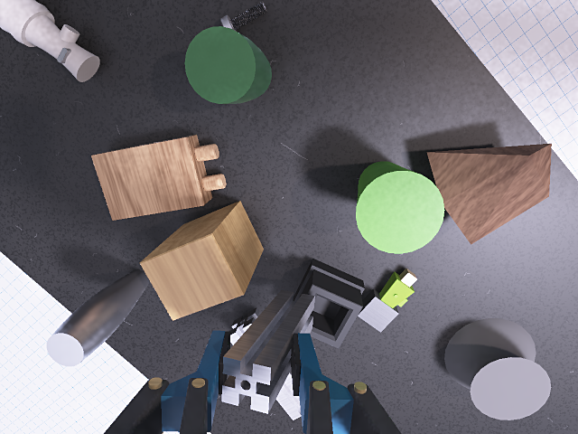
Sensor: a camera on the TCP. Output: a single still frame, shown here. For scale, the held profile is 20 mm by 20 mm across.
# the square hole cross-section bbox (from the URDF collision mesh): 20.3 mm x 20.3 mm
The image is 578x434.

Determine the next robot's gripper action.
Swing the held profile's rear end 11° right and 6° farther from the camera, pivoting on its tip. Roll it 21° clockwise, as seen from its rear end. Move the held profile 17 mm right and 6 mm farther from the camera. Then slide it straight in.
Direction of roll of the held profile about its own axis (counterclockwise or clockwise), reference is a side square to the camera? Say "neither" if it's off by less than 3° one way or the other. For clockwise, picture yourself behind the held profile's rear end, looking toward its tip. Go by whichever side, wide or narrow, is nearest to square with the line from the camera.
counterclockwise
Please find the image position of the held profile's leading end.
(296, 309)
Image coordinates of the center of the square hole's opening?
(325, 317)
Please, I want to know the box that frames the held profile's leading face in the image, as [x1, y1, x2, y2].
[279, 289, 315, 328]
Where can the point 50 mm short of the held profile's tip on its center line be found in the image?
(268, 351)
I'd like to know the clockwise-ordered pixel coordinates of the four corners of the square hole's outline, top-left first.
(317, 296), (349, 310), (334, 338), (303, 324)
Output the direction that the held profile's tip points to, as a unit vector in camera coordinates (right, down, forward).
[0.28, -0.17, 0.94]
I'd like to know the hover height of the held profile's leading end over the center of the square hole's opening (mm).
3 mm
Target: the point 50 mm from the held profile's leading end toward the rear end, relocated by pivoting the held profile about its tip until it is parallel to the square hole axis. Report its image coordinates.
(288, 365)
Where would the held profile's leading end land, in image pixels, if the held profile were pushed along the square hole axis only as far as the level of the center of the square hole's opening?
(297, 306)
